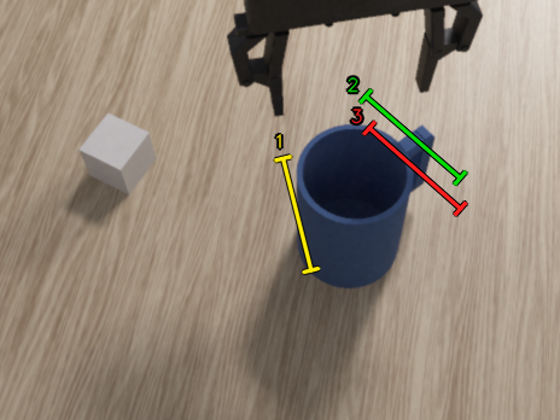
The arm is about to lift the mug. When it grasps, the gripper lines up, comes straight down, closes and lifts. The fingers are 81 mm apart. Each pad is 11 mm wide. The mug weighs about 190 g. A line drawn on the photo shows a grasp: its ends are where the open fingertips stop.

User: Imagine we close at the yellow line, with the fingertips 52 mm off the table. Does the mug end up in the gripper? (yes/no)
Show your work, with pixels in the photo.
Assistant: Open fingertips: (283, 158) and (311, 270)
Way in: clear.
The fingers overlap it by 40 mm from their tips.
They meet a corner or a slope.
That's too steep for friction to hold.
Answer: no
